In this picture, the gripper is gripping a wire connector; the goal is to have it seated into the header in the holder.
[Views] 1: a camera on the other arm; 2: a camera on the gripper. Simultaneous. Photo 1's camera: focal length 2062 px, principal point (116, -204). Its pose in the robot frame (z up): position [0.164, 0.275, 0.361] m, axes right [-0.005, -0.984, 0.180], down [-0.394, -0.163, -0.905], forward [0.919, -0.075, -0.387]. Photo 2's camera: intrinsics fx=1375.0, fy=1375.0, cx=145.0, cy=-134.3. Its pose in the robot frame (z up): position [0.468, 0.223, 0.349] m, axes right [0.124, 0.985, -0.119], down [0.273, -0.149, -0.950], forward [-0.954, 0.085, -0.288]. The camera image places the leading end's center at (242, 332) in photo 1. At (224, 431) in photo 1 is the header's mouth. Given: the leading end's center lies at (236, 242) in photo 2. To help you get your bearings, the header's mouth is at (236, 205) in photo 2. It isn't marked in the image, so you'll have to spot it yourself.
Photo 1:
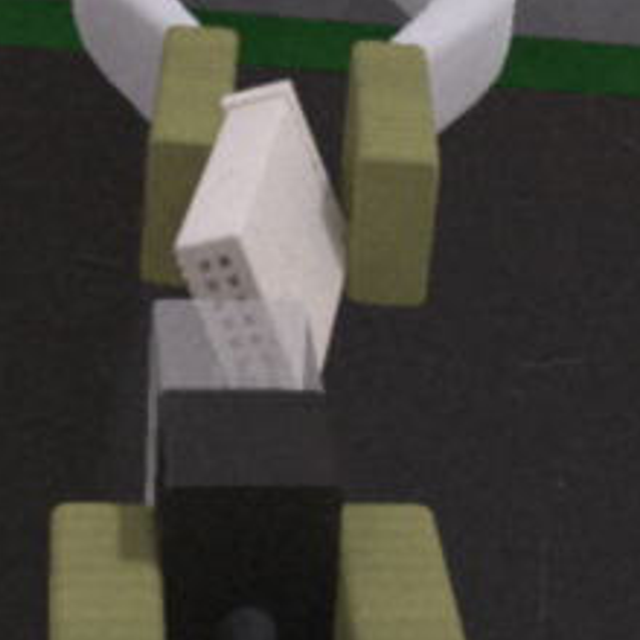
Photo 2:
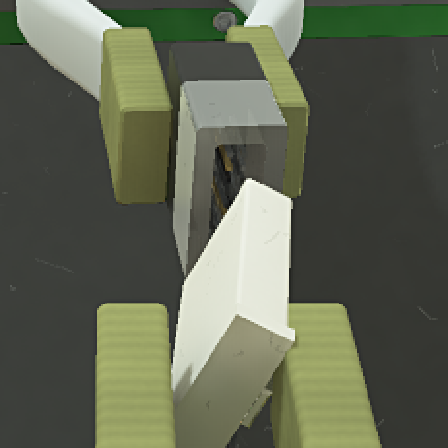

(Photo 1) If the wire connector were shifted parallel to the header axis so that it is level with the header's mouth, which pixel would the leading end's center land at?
(252, 408)
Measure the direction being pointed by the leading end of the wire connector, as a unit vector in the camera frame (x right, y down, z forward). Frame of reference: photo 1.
[-0.23, 0.31, -0.92]
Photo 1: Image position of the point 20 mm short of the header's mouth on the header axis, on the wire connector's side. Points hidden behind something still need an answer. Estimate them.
(209, 300)
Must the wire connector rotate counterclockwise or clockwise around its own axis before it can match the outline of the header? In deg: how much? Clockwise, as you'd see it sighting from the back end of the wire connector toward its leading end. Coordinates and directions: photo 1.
counterclockwise, 23 degrees
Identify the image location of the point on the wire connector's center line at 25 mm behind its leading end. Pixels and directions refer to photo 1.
(286, 194)
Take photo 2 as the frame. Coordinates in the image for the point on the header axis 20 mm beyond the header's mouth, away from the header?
(267, 298)
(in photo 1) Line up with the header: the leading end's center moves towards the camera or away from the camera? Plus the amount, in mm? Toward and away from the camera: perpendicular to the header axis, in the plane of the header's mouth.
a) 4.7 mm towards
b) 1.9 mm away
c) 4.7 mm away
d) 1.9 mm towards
b
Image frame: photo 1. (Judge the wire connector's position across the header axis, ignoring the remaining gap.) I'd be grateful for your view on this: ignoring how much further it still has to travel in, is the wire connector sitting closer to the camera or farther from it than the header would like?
closer
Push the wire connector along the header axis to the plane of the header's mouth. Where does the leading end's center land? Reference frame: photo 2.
(220, 192)
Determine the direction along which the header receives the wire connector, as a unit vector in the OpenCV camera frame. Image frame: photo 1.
[0.02, 0.32, -0.95]
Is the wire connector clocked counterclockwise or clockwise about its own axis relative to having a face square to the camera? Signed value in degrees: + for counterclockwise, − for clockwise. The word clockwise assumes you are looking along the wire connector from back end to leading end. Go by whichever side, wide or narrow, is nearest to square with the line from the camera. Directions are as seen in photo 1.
-36
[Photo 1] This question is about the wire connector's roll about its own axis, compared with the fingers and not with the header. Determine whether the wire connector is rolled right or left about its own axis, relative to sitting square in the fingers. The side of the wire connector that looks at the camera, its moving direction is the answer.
left
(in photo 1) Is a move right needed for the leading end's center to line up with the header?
no
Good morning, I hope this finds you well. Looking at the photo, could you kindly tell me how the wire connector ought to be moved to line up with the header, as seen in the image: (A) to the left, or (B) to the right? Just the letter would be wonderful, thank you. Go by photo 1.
A
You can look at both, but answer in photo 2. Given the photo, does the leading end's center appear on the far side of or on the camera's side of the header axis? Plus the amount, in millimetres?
camera's side, 2.9 mm
